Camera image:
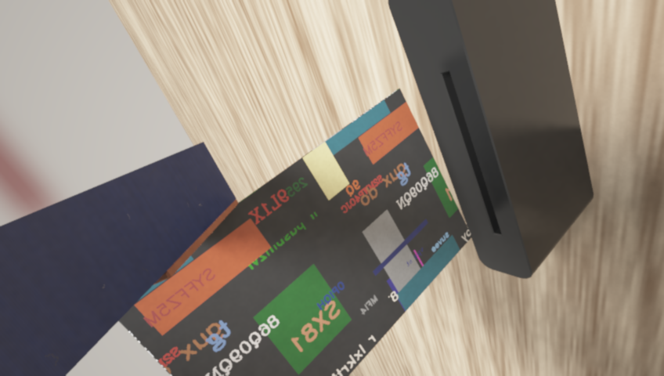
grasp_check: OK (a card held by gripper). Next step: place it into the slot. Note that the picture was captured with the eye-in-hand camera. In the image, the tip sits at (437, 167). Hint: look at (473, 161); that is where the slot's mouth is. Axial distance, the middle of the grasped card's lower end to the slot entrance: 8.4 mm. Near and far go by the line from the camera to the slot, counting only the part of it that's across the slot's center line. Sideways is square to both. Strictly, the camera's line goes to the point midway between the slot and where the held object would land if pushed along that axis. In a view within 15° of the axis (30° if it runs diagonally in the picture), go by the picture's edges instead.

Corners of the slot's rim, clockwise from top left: (441, 74), (448, 72), (501, 235), (493, 233)
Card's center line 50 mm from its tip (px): (317, 278)
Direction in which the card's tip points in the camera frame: [0.72, -0.57, 0.39]
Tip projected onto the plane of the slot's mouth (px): (454, 154)

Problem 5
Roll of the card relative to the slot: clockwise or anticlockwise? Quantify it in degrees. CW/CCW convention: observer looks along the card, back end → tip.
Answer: Anticlockwise, 4°

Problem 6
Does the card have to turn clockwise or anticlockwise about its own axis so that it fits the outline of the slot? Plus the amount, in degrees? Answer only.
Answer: Clockwise, 4°

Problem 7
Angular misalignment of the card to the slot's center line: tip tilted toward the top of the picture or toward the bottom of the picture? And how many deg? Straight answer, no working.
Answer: Up, 3°

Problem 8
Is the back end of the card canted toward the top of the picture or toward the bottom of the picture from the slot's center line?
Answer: Down

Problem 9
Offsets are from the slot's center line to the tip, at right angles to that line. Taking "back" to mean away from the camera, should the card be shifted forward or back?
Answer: forward

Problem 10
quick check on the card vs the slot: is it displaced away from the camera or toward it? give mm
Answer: away from the camera, 3.9 mm

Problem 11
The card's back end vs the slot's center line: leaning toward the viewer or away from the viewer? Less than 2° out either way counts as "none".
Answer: none

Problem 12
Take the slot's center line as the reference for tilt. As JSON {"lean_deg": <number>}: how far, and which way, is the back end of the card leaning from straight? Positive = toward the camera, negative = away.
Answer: {"lean_deg": -2}
